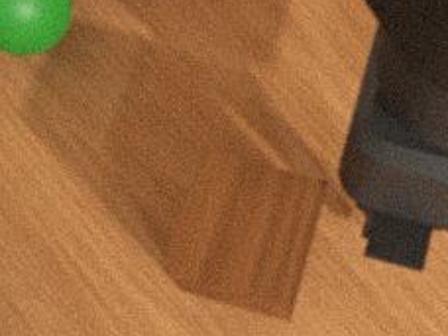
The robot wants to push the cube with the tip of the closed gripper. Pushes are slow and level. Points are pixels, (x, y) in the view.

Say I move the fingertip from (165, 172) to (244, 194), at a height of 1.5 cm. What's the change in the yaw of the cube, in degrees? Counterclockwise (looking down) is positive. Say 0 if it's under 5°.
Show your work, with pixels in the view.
In the view, it goes mostly right.
The center of mass is at (249, 241). Projected to the push's height, it's at (251, 248).
The push's line passes above the center of mass.
Pushing right, above the center of mass, turns it clockwise.
Answer: -20
